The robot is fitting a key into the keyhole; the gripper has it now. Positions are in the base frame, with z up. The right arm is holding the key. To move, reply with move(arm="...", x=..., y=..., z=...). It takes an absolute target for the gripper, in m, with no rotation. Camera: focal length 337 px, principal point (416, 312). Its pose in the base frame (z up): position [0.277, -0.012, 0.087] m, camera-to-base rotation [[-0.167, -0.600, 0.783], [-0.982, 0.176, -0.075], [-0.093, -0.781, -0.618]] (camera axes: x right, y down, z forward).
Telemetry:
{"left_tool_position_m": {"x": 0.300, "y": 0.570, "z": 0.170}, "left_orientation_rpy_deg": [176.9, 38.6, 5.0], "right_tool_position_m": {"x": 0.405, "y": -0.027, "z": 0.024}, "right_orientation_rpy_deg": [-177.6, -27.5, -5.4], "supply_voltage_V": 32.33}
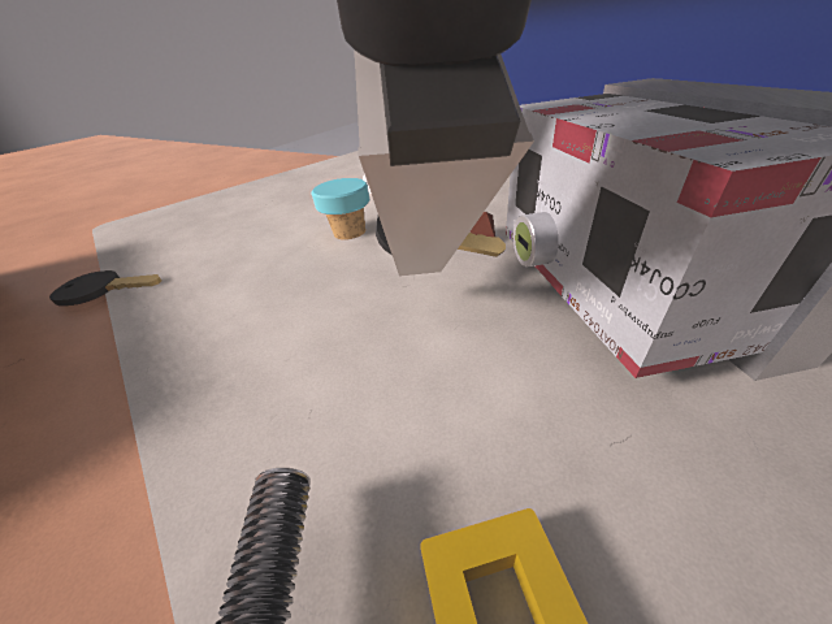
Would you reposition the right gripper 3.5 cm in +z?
move(arm="right", x=0.405, y=-0.027, z=0.059)

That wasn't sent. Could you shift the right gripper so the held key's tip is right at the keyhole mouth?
move(arm="right", x=0.394, y=-0.030, z=0.032)
